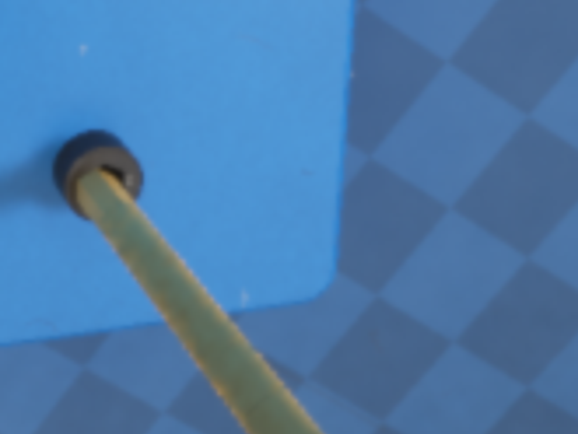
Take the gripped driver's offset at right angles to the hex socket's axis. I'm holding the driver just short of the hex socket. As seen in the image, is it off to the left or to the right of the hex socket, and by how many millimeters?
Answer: To the left, 1 mm

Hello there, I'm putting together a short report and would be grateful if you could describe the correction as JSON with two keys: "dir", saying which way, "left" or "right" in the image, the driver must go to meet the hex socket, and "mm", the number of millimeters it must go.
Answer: {"dir": "right", "mm": 1}

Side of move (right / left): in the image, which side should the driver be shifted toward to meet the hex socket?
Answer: Right
